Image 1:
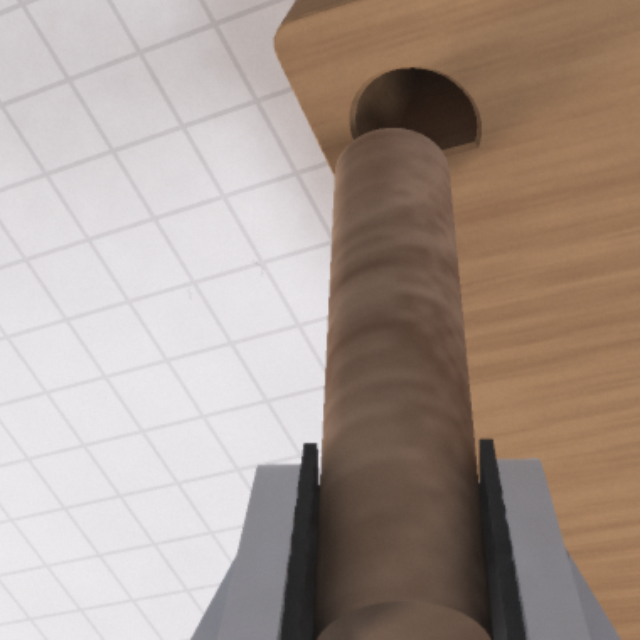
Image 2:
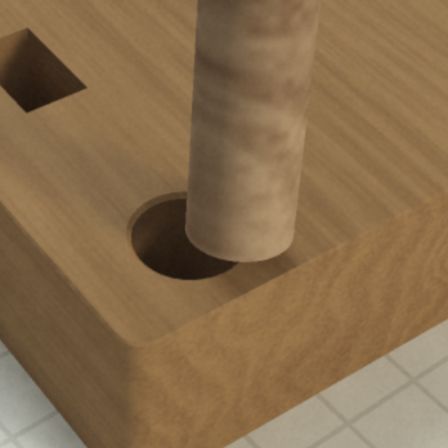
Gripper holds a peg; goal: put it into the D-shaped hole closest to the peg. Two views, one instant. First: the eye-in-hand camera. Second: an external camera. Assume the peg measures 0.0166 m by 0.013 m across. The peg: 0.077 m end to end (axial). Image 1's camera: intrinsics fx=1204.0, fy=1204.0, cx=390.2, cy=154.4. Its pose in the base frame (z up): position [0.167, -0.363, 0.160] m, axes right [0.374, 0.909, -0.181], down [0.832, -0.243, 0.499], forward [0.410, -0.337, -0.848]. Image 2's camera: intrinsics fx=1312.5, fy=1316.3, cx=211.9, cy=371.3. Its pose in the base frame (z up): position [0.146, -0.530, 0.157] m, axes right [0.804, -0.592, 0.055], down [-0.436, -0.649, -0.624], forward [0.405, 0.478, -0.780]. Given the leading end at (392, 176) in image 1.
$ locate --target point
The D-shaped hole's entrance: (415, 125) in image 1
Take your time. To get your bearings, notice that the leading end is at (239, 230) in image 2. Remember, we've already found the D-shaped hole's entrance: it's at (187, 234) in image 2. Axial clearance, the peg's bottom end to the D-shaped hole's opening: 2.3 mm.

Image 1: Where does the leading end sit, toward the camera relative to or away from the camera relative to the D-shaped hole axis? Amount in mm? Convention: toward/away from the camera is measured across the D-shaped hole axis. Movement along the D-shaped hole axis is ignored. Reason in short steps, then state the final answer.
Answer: Image 1: leading end at (392, 176), D-shaped hole at (415, 125)
Image 2: leading end at (239, 230), D-shaped hole at (187, 234)
Let g be the gap along the axis, d the offset away from image 1's camera, and s the offset to the right in image 1
s ≈ -0.7 mm
In image 1 it looks 8.0 mm out along the axis: 0.51 g + 0.86 d = 8.0
In image 2 it looks 1.1 mm out along the axis: 0.7 g - 0.01 d + 0.71 s = 1.1
Solving: g = 2.4 mm, d = 7.9 mm
So: away, 7.9 mm
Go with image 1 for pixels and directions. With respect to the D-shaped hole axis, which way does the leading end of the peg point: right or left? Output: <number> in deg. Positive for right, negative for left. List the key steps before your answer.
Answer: Leading end at (392, 176)
50 mm back along its center line: (398, 436)
If it were straight, that would be at (309, 413)
The difference has a component of 91.7 px right
At about 9.19 px/mm, that's 91.7 / 9.19 = 10.0 mm
Its rear end leans asin(10.0 / 50) = 12° that way, so its leading end points left
So: -12
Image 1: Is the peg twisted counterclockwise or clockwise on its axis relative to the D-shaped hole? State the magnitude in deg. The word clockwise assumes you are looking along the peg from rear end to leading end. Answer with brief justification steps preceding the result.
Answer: Across its leading end, its midline runs from (343, 201) to (441, 151)
Matched to the D-shaped hole, that would run from (339, 195) to (445, 157)
So it's rolled about 9° counterclockwise
So: counterclockwise, 9°
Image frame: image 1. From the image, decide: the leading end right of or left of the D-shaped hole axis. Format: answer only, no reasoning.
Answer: left
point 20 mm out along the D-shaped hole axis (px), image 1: (389, 200)
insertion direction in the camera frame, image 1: [0.18, -0.50, 0.85]
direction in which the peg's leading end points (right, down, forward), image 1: [-0.01, -0.55, 0.83]
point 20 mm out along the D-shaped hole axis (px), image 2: (193, 135)
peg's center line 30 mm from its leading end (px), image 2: (254, 48)
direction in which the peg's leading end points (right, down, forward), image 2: [-0.06, 0.77, 0.64]
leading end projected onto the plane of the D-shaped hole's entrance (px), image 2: (238, 241)
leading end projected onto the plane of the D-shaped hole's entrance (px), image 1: (395, 168)
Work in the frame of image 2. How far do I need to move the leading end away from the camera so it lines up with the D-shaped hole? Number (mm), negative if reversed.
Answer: 0.5
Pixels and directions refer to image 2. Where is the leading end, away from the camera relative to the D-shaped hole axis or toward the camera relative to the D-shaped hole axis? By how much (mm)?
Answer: toward, 0.5 mm
